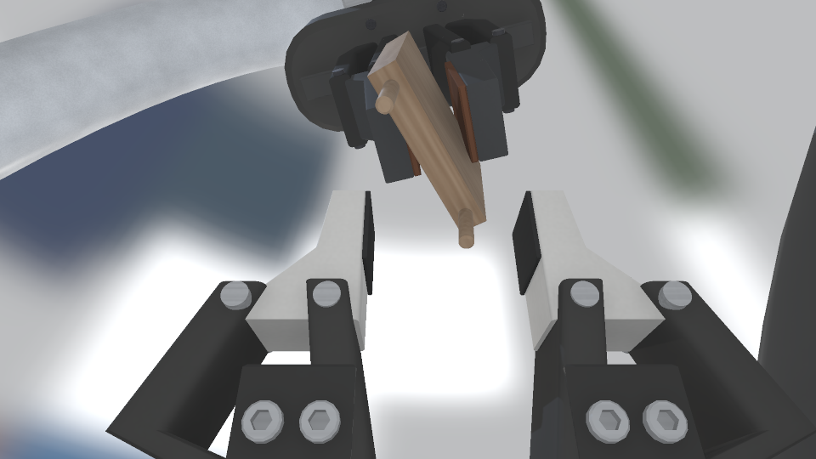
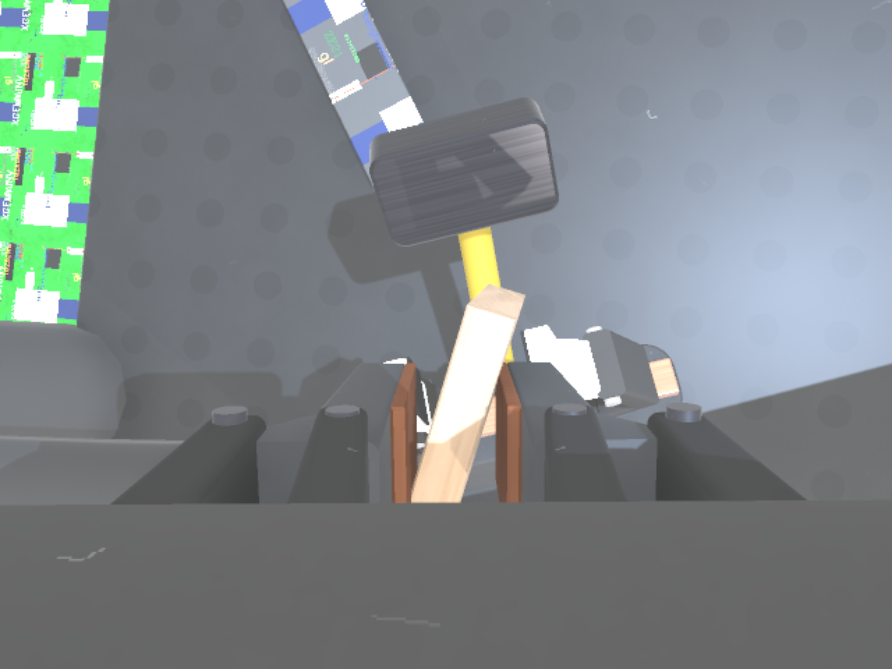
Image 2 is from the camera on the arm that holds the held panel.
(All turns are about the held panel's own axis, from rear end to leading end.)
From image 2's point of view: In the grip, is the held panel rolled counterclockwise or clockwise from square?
clockwise
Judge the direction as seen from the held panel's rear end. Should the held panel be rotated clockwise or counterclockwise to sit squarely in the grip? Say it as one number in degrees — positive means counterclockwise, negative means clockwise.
17
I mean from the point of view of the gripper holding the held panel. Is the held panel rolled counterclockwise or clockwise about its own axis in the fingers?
clockwise
